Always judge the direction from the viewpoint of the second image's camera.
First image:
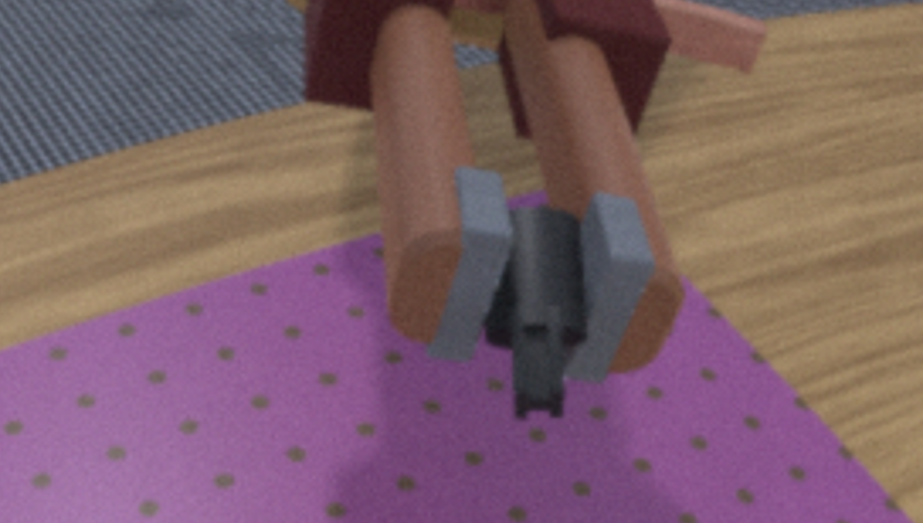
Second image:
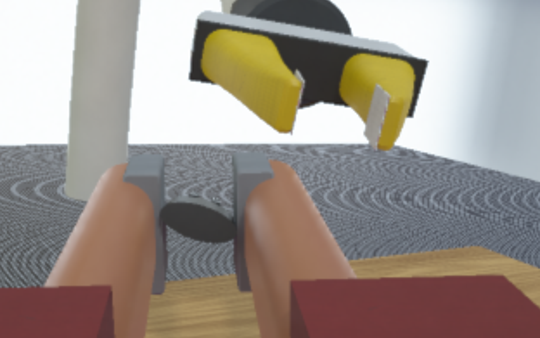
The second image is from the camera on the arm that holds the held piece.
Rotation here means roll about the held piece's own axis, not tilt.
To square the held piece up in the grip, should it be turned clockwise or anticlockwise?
Anticlockwise
